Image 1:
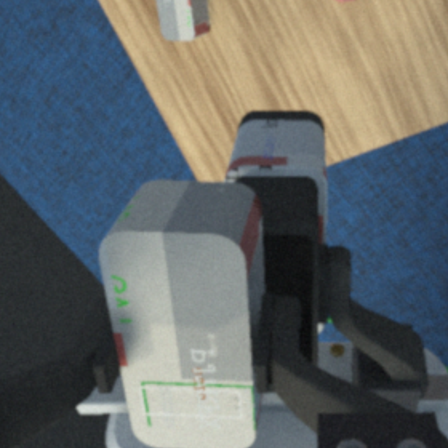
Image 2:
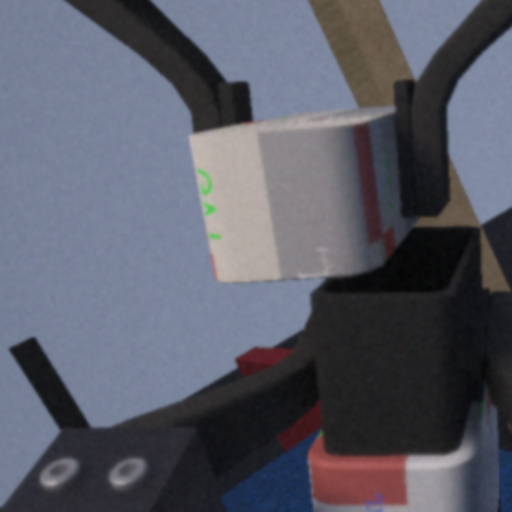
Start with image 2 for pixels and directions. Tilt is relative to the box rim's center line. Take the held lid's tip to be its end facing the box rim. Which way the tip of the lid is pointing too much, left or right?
It points too much to the right.
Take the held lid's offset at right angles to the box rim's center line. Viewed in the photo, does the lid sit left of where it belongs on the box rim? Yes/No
Yes
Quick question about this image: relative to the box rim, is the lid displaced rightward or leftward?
It's displaced leftward.
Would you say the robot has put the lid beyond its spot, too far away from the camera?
Yes
